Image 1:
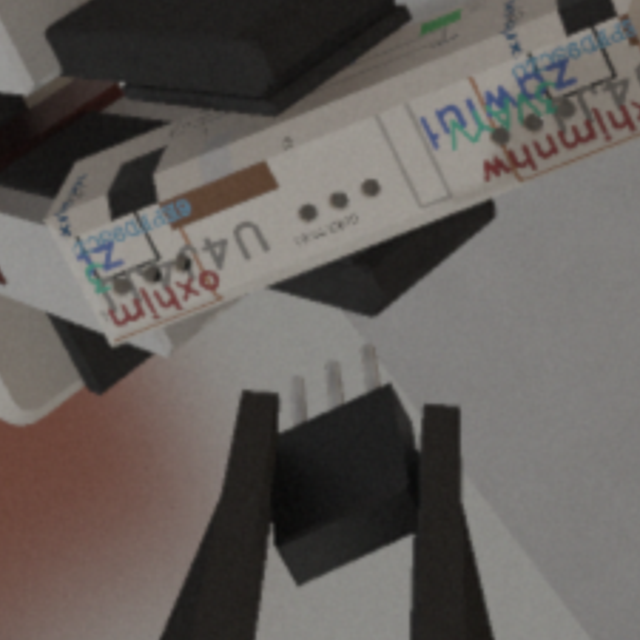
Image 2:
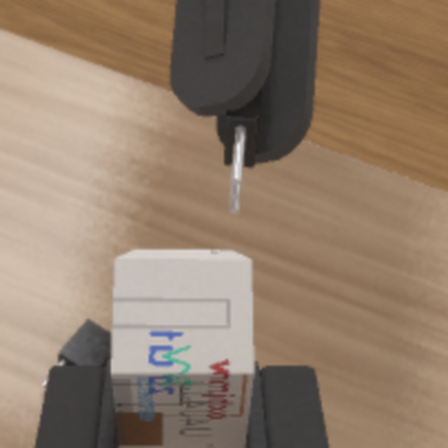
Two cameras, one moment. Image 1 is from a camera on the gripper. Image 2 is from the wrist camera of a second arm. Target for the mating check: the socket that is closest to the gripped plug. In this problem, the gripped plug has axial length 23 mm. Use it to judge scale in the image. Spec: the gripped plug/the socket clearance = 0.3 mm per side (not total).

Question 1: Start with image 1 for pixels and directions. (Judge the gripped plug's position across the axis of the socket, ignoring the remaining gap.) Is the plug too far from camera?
Yes
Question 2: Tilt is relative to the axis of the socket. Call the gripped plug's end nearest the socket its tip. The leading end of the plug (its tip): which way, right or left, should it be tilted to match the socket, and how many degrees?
Right, 10°
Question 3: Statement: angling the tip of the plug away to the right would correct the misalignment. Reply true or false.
true
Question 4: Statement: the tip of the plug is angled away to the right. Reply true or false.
false
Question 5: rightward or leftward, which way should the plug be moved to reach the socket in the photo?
leftward
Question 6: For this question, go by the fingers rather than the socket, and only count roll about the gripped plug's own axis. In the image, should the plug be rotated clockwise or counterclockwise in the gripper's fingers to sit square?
clockwise
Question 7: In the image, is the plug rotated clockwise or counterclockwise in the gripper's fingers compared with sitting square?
counterclockwise
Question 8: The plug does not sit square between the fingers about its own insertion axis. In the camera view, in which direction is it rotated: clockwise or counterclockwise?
Counterclockwise
